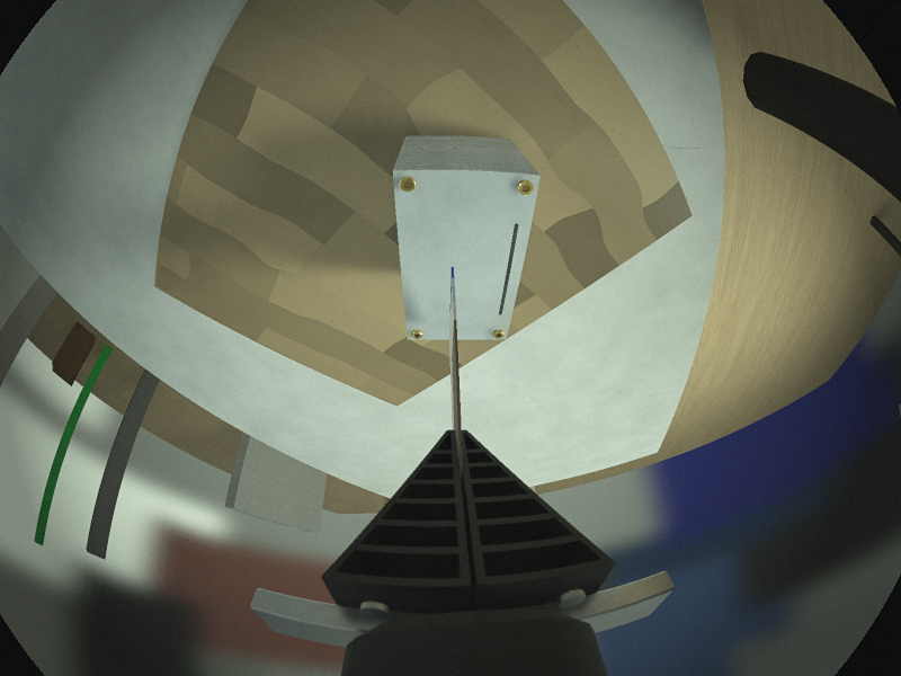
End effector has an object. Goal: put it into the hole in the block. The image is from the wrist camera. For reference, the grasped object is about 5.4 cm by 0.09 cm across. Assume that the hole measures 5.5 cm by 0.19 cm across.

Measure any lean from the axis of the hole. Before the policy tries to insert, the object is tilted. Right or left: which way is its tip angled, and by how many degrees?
Right, 2 degrees

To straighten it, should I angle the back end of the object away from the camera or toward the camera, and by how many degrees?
Toward the camera, 11 degrees

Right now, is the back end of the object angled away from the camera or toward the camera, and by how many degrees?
Away from the camera, 11 degrees

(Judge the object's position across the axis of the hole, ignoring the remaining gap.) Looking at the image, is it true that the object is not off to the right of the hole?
Yes

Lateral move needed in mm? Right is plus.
28.5 mm

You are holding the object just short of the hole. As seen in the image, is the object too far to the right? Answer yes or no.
No

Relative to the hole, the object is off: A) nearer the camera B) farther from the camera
B

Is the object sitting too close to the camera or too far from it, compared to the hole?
Too far
